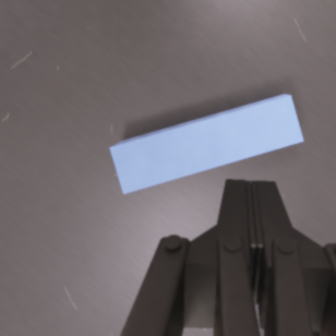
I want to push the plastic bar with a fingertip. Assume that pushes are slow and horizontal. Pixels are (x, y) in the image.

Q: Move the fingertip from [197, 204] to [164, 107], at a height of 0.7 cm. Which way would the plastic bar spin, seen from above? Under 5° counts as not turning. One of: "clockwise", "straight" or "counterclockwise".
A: clockwise

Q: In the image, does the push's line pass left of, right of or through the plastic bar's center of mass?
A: Left of it

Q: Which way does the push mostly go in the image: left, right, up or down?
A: up
